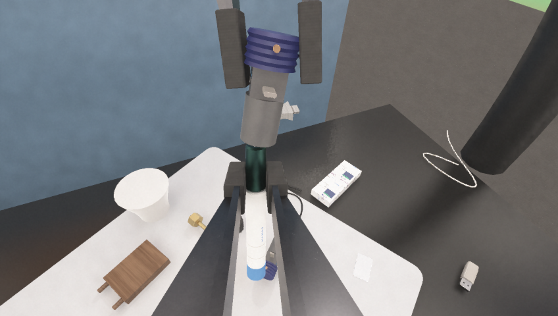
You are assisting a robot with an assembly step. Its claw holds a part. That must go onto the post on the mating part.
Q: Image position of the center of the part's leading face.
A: x=258, y=139

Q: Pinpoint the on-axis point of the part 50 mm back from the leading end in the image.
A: x=274, y=36

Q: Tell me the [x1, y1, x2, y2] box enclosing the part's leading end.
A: [240, 132, 275, 147]

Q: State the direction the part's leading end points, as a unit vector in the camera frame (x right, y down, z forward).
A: [-0.18, 0.87, 0.45]

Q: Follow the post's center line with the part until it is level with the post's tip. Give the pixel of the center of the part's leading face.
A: x=258, y=146

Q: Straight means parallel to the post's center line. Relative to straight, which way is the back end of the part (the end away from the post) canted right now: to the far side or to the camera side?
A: Camera side

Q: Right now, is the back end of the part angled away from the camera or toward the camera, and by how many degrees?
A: Toward the camera, 4 degrees

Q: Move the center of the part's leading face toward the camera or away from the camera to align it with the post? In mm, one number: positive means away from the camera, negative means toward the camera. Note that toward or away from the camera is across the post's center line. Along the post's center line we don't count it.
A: 1.7

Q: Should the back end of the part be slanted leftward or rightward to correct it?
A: It should be slanted leftward.

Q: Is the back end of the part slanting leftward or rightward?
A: It slants rightward.
